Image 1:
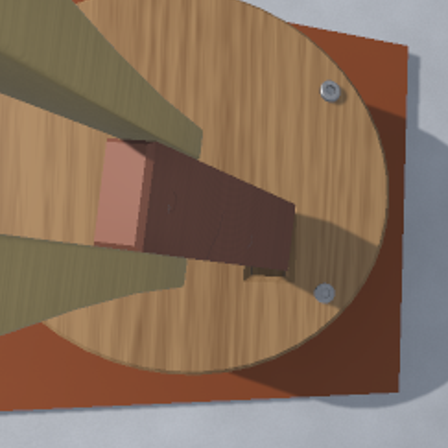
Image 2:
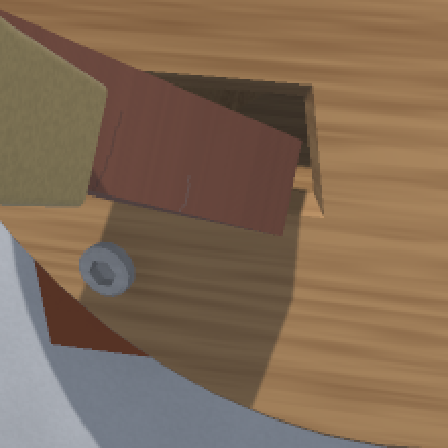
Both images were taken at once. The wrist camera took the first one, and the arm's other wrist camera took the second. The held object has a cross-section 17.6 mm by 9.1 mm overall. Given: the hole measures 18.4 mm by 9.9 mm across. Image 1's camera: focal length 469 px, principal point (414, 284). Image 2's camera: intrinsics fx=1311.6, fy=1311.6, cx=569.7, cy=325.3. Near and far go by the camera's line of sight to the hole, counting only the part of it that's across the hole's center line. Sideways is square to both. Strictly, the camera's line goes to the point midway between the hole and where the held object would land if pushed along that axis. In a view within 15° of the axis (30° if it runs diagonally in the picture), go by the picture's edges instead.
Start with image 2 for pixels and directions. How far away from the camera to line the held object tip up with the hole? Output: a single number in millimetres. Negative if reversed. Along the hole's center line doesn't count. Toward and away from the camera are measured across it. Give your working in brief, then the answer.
Tip at (210, 172), hole at (213, 143)
Gap along the axis ≈ 3.6 mm
Pushed straight in, it lands at (227, 159)
Its miss has a component of 1.4 px nearer to the camera
Scale that way ≈ 8.54 px/mm
Offset = 1.4 / 8.54 = 0.2 mm
=> 0.2

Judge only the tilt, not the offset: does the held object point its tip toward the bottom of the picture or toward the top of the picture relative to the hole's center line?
Down

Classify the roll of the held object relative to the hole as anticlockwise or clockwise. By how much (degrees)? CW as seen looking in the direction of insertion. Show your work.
Across its tip, its midline runs from (202, 210) to (218, 134)
Matched to the hole, that would run from (205, 211) to (215, 133)
So it's rolled about 6° clockwise
=> 6 deg clockwise

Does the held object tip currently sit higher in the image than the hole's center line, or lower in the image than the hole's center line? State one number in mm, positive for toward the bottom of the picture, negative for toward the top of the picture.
2.0

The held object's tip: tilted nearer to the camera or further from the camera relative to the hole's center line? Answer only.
Further

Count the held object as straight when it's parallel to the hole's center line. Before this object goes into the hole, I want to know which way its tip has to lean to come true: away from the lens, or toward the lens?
Toward the lens
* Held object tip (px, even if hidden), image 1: (277, 236)
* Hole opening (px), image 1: (270, 242)
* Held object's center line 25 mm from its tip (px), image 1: (221, 221)
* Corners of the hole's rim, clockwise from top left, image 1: (252, 207), (290, 210), (288, 276), (250, 275)
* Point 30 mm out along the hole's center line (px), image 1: (273, 230)
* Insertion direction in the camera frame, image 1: [-0.31, 0.00, 0.95]
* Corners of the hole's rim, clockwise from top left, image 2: (119, 85), (296, 101), (306, 199), (134, 182)
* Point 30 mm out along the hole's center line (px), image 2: (31, 273)
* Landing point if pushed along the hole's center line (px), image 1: (276, 237)

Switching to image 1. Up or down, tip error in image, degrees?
Down 2°

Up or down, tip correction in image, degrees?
Up 2°
